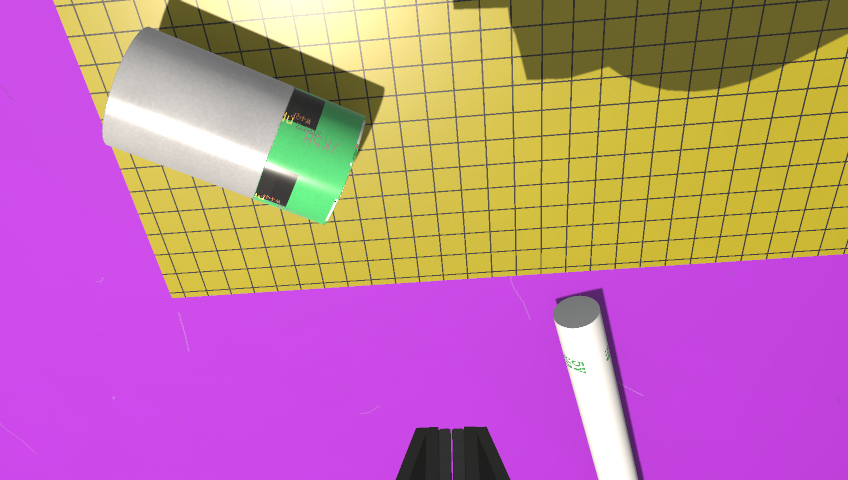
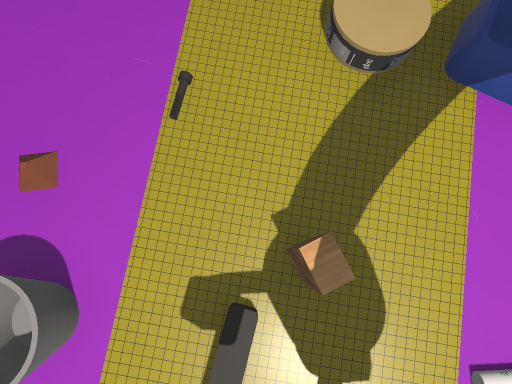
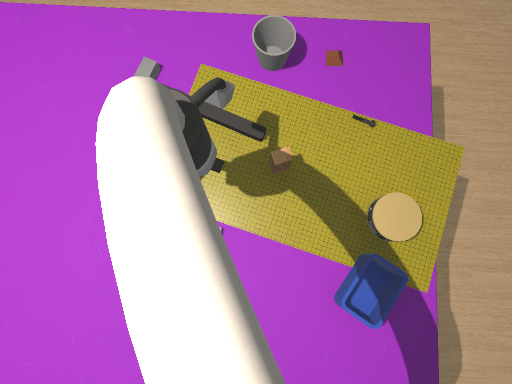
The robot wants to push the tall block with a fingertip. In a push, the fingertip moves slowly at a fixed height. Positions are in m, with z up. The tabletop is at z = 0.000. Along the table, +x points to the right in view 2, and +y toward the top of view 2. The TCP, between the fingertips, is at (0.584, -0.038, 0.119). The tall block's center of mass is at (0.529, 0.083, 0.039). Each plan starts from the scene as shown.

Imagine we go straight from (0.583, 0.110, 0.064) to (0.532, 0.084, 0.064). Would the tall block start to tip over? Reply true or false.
true

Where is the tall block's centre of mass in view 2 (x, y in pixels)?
(315, 261)

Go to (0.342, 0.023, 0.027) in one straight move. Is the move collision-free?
No
